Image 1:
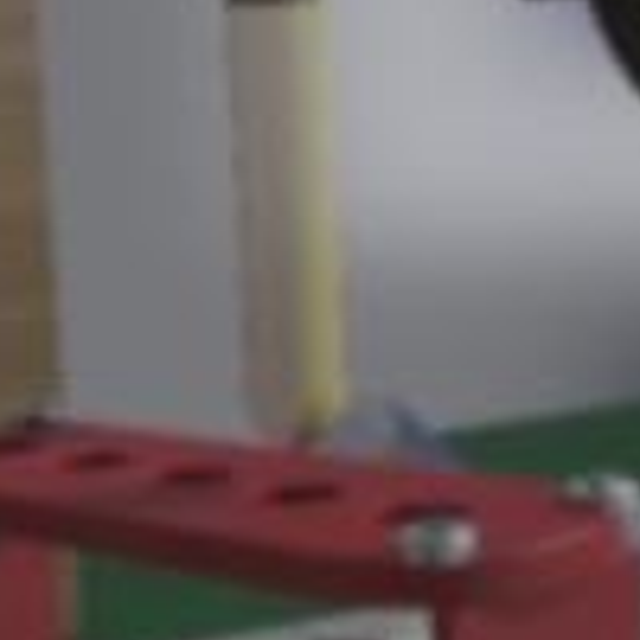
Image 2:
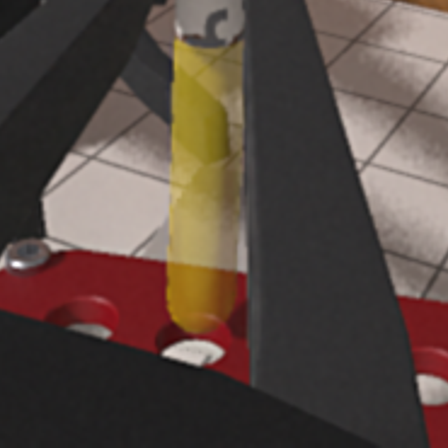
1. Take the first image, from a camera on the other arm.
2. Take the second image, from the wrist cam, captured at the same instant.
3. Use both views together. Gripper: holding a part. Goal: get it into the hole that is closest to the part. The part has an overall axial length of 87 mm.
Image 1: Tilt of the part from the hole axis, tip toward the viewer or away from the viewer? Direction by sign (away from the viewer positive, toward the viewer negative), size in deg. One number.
0
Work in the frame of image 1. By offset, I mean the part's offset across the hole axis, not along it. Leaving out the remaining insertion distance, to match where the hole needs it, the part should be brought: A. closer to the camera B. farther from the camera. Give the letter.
A
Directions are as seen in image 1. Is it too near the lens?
No
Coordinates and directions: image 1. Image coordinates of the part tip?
(296, 447)
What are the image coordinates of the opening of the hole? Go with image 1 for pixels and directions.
(293, 494)
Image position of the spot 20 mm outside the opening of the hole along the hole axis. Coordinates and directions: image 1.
(281, 290)
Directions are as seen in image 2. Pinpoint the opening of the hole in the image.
(193, 338)
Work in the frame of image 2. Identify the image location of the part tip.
(200, 324)
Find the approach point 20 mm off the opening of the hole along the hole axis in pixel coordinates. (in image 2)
(198, 209)
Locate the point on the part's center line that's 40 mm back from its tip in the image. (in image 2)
(210, 55)
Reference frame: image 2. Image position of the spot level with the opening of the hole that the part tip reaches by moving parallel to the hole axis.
(199, 350)
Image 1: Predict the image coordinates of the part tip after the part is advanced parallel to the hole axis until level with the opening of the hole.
(299, 488)
